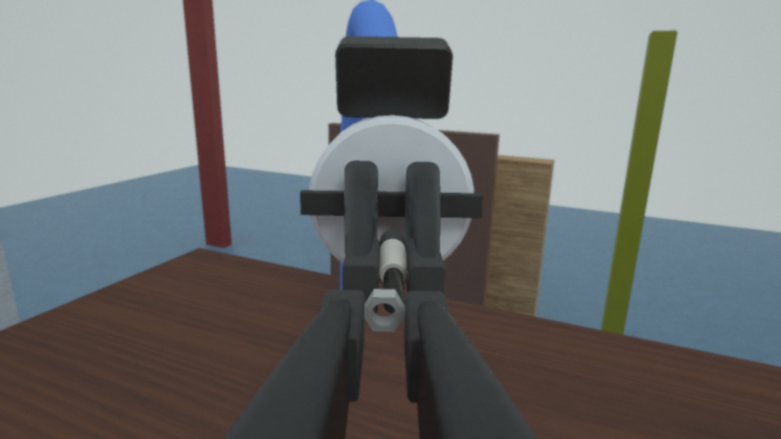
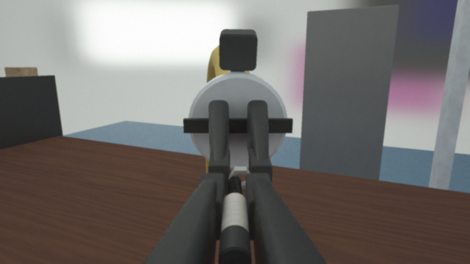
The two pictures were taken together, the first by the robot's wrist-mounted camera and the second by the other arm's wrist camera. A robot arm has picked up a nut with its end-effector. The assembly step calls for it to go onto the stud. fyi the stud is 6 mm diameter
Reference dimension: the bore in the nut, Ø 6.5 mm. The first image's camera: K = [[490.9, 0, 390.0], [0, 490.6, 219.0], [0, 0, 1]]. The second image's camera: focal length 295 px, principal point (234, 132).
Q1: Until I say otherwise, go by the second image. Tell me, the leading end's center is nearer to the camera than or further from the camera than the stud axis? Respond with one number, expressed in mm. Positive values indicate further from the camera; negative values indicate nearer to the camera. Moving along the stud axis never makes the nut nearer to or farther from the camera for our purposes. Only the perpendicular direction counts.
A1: 0.0

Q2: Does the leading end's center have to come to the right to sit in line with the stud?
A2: No

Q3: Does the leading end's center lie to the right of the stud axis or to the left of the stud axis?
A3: Right

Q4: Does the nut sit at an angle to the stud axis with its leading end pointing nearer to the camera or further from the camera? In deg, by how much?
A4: 1 degree nearer

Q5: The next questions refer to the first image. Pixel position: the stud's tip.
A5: (393, 304)

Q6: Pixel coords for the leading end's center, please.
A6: (384, 305)

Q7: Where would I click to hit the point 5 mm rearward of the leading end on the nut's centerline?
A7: (383, 314)

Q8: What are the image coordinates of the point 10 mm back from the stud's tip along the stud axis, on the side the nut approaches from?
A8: (394, 321)

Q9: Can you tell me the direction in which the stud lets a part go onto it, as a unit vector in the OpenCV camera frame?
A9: [0.00, -0.26, 0.96]

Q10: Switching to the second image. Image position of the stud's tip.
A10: (235, 181)

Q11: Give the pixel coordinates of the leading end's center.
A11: (240, 180)

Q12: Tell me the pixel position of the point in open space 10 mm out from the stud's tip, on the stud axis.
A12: (235, 172)

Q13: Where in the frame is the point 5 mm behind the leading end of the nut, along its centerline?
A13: (240, 175)

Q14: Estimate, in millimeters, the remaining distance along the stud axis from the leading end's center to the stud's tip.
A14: 1.2 mm

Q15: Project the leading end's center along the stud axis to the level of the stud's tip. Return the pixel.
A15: (240, 181)

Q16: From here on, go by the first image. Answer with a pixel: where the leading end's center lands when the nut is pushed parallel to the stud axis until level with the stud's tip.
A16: (384, 303)

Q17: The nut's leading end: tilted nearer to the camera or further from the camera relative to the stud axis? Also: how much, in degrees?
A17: 1 degree nearer
